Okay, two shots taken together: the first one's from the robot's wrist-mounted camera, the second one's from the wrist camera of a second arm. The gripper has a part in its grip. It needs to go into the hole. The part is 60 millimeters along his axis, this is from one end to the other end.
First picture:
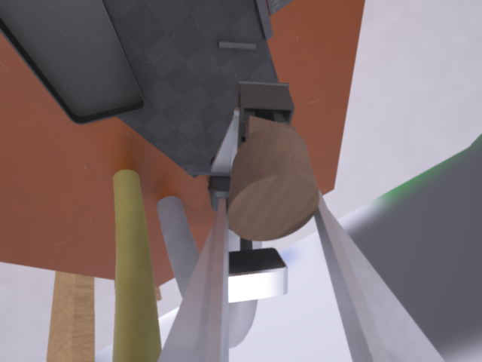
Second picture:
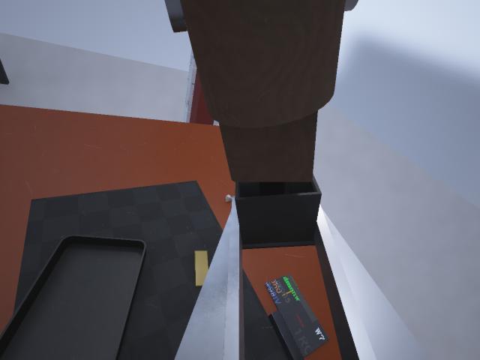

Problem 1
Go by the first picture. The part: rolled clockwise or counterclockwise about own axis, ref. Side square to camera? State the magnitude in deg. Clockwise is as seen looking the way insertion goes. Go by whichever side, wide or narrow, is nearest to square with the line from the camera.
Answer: clockwise, 23°
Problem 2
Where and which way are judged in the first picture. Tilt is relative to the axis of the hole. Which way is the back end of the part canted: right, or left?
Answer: It's canted left.
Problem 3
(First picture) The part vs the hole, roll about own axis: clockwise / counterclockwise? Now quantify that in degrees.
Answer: clockwise, 11°
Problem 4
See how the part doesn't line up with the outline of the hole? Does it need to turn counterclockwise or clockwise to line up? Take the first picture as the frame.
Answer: counterclockwise
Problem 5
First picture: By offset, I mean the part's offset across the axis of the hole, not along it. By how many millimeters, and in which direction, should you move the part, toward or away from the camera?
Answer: 2.1 mm toward the camera
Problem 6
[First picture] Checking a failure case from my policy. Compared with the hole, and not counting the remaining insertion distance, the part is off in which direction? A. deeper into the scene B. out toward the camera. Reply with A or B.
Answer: A
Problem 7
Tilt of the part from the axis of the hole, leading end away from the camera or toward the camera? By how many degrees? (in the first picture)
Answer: away, 1°
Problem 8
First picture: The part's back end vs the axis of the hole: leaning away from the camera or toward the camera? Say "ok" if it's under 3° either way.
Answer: ok
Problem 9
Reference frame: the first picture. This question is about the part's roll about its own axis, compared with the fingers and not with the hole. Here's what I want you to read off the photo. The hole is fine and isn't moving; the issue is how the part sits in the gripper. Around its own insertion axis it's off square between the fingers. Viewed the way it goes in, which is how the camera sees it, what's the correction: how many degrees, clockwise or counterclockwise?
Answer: 20 degrees counterclockwise
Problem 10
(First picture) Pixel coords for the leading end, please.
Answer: (264, 139)
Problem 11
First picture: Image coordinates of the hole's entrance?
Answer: (264, 130)
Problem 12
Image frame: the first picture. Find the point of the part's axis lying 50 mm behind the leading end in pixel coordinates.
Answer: (269, 198)
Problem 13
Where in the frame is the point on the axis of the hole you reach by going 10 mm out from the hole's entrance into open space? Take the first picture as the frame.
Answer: (265, 139)
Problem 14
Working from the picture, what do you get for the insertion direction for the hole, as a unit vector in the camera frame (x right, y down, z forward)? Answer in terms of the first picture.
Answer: [-0.02, -0.77, 0.64]
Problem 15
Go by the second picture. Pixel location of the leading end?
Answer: (273, 161)
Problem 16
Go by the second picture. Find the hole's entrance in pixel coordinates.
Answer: (272, 171)
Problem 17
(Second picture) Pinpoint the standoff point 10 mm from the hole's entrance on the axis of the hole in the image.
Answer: (272, 152)
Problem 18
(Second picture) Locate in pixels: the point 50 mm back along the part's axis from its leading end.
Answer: (263, 10)
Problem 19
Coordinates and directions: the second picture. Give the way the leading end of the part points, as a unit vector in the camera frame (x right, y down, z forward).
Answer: [0.15, 0.77, 0.62]
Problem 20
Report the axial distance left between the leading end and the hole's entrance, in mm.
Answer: 7.2 mm
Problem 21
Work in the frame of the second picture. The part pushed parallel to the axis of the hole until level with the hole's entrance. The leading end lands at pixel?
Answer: (273, 174)
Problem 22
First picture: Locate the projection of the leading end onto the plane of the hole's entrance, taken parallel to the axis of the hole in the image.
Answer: (263, 132)
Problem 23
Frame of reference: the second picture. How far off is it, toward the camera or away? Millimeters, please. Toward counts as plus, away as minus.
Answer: +2.2 mm
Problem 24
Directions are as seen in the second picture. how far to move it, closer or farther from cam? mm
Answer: farther, 2.2 mm
